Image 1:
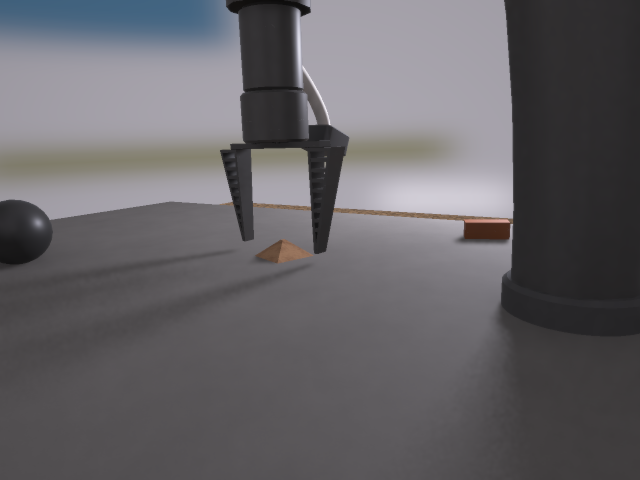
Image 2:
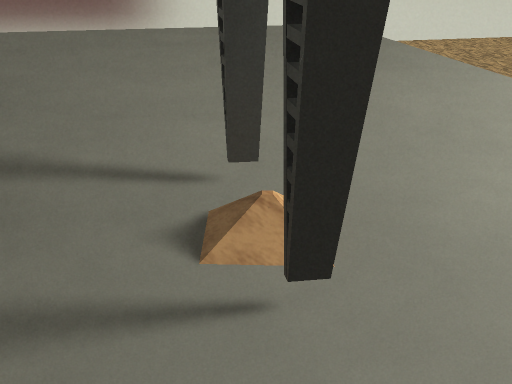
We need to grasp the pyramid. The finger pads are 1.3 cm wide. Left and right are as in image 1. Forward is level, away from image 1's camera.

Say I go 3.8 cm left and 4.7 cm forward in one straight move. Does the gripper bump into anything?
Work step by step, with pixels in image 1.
Path of the gripper's tip: (281, 245) to (251, 237)
Height above the table: 0.9 cm to 0.9 cm
After 3.4 cm, a finger hits the pyramid at (298, 246).
Answer: Yes.
